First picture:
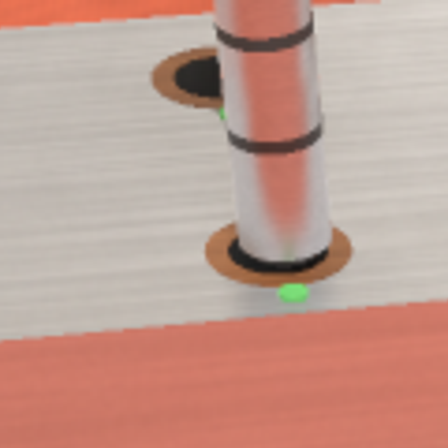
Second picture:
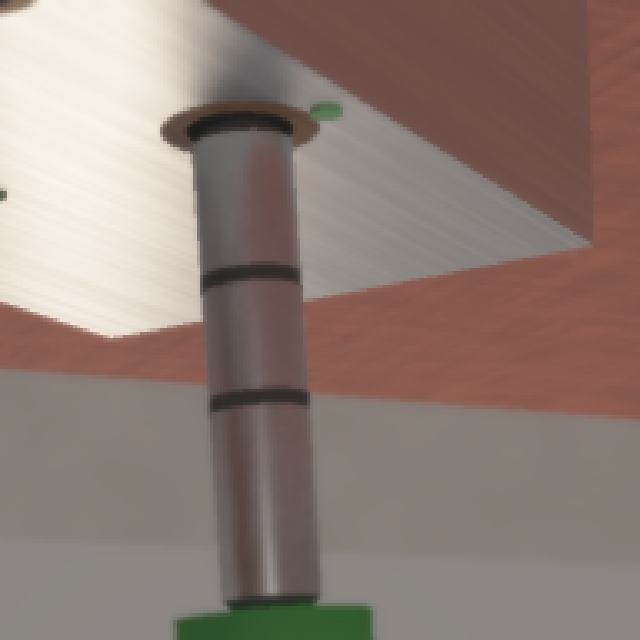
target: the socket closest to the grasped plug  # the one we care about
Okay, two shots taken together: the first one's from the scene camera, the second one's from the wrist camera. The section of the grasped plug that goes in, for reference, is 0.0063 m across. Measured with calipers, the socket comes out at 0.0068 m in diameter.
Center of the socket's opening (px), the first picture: (278, 250)
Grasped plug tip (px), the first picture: (286, 249)
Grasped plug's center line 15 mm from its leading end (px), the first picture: (267, 50)
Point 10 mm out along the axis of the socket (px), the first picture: (273, 118)
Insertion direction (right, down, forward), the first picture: [-0.05, 0.79, 0.61]
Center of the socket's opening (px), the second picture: (239, 130)
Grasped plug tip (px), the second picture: (241, 130)
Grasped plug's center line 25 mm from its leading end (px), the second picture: (267, 534)
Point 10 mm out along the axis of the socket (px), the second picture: (243, 289)
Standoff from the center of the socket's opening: 0.0003 m
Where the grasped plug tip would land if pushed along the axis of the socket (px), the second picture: (240, 126)
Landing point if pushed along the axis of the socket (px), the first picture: (286, 253)
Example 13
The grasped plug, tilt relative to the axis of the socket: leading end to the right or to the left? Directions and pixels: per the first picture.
Right
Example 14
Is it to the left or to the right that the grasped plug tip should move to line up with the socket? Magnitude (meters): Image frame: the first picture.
Left, 0.0006 m
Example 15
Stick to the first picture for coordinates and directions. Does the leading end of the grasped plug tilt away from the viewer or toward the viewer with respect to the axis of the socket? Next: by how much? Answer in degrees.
Away, 1°
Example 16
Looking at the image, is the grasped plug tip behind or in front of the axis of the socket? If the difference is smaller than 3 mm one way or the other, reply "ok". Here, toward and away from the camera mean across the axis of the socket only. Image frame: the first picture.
ok
